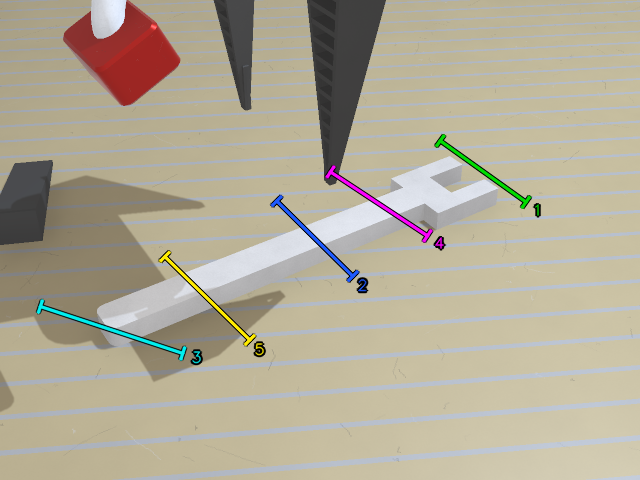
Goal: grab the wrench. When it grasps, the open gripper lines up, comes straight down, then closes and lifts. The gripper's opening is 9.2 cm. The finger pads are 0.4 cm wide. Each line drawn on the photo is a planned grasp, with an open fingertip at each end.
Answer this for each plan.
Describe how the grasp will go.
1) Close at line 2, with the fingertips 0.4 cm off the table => It's held firmly, and lifts cleanly.
